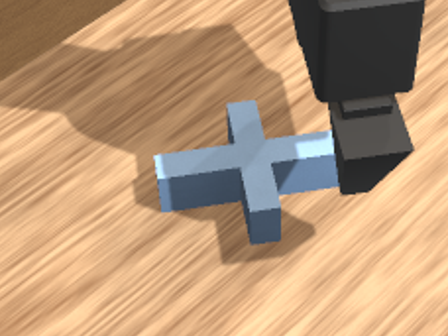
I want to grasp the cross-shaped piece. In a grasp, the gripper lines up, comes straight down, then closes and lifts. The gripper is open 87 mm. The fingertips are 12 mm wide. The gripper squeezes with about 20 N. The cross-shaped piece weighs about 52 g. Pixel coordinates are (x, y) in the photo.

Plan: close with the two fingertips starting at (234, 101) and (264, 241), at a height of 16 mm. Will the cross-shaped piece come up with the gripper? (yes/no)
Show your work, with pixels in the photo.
Way in: clear.
The fingers overlap it by 11 mm from their tips.
Width at the pads: 66 mm
Once gripped, the pads press on it head-on.
Weight: about 52 g
Center of mass: (253, 170), 3 mm horizontally from the middle of where it's gripped
The pads can hold that.
Answer: yes
